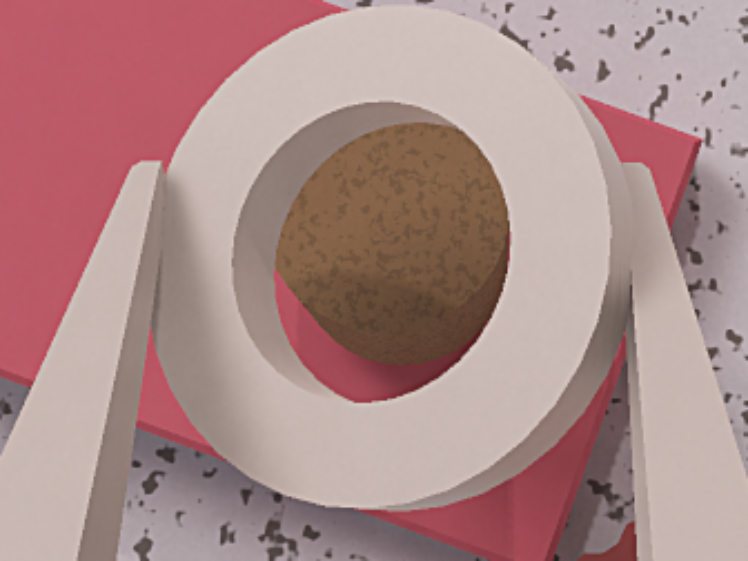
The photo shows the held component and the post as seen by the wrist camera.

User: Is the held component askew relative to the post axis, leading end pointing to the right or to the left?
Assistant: right
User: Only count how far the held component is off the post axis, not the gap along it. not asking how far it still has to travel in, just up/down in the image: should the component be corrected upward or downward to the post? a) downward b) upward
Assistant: b
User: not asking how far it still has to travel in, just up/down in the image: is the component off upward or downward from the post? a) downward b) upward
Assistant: a
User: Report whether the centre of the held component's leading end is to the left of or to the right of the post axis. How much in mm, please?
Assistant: right, 3 mm
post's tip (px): (385, 207)
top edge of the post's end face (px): (388, 86)
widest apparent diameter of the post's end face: 250 px
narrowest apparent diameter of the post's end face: 243 px
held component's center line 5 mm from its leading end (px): (380, 255)
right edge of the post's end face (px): (510, 207)
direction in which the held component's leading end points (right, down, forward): [0.33, 0.20, 0.92]
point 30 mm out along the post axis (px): (364, 141)
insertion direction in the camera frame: [-0.04, 0.19, 0.98]
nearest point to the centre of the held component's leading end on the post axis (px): (373, 168)
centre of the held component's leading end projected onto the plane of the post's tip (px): (413, 292)
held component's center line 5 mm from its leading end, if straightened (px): (401, 255)
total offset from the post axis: 9 mm
